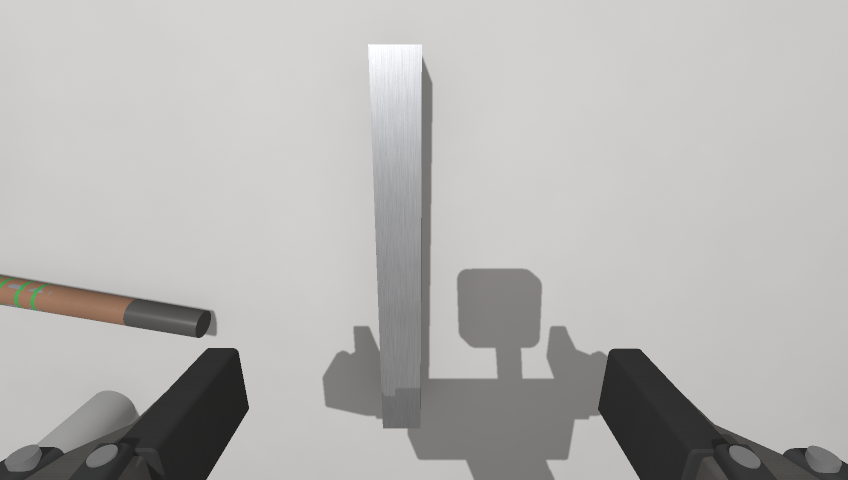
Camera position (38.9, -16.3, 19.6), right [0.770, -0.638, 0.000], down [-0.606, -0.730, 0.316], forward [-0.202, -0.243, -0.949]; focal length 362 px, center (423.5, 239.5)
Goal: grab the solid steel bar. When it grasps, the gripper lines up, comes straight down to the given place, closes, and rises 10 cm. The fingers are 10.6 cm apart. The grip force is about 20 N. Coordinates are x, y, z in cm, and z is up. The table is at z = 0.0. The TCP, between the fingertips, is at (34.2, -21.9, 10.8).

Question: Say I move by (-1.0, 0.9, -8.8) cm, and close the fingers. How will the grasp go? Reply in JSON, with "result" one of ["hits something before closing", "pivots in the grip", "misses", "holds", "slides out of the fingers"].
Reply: {"result": "holds"}
